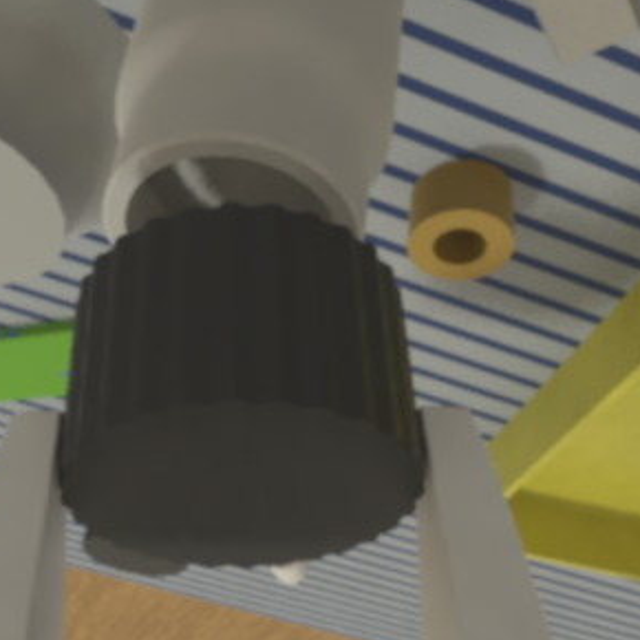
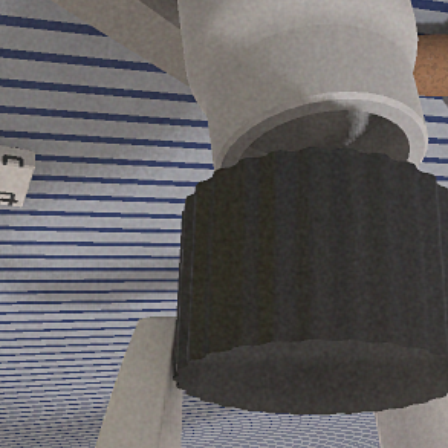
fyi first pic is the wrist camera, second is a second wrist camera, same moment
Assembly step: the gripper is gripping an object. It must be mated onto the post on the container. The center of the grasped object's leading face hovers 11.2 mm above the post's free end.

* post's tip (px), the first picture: [231, 239]
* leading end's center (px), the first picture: [238, 320]
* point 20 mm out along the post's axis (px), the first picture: [207, 364]
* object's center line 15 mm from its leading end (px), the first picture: [239, 420]
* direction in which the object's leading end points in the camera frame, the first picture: [0.00, -0.86, 0.50]
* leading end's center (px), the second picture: [318, 223]
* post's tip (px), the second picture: [322, 167]
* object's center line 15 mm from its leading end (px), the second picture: [319, 315]
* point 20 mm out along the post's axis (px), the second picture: [344, 279]
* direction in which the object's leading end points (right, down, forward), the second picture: [0.00, -0.95, 0.31]
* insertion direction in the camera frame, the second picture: [-0.15, -0.93, 0.33]
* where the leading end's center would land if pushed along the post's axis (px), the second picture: [306, 161]
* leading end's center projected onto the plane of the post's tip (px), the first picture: [250, 253]

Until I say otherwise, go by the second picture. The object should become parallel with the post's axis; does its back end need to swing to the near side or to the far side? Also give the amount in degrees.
0°

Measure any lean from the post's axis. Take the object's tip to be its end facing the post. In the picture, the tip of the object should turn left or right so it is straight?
left

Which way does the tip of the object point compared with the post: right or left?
Right

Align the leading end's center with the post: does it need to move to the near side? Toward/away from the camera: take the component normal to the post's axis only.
no

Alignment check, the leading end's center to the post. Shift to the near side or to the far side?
far side
